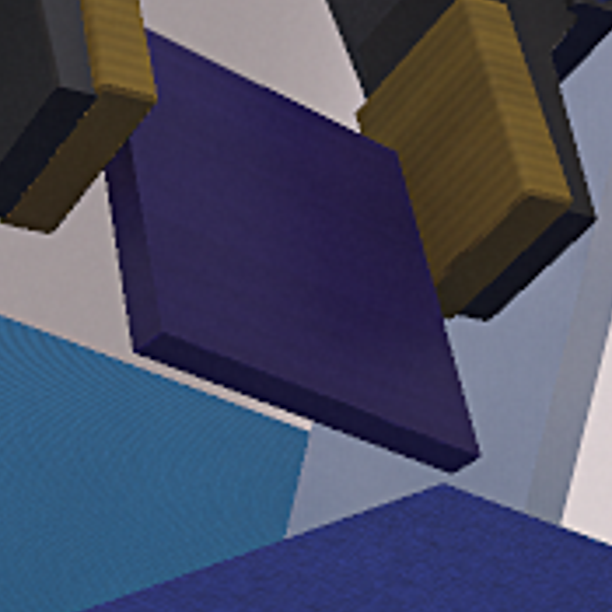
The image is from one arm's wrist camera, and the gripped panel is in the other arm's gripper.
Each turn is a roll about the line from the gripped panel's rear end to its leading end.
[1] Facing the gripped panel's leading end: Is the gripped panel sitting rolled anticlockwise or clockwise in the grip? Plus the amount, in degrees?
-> 13 degrees clockwise
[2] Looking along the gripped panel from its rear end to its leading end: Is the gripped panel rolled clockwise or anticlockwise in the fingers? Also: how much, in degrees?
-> 13 degrees anticlockwise
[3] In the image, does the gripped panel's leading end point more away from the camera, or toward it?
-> Toward
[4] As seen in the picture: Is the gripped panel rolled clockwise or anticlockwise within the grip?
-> Clockwise
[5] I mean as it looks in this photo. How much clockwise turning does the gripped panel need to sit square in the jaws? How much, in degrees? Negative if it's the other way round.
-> -13
